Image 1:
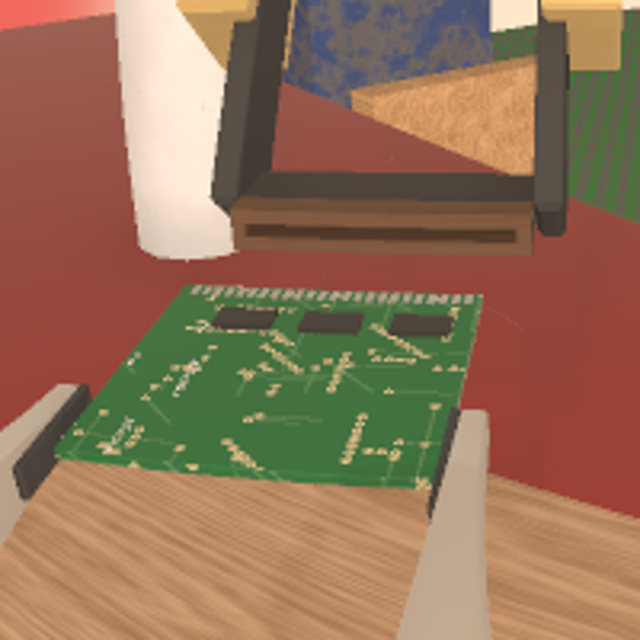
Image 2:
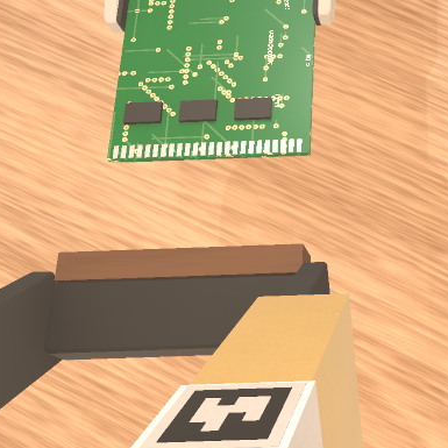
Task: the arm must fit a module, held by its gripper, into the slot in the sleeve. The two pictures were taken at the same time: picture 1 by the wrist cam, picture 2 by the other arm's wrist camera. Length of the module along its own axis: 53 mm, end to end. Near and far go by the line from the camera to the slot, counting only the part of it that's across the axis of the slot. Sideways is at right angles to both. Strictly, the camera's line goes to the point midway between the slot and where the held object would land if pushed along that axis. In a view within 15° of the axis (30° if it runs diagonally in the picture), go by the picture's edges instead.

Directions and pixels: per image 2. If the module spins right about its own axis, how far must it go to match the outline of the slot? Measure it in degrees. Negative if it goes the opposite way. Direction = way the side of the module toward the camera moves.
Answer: 0
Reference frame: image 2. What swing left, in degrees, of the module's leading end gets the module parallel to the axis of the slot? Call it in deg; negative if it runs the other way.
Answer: 0
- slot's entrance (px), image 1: [377, 233]
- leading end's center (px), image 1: [330, 294]
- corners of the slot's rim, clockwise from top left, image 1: [244, 223], [516, 229], [516, 242], [245, 236]
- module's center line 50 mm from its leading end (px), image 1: [242, 460]
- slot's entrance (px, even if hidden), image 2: [187, 254]
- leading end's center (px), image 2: [208, 158]
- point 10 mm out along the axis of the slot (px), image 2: [191, 215]
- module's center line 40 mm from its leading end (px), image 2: [220, 24]
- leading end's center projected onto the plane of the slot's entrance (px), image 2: [200, 254]
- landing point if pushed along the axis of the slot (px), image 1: [361, 235]
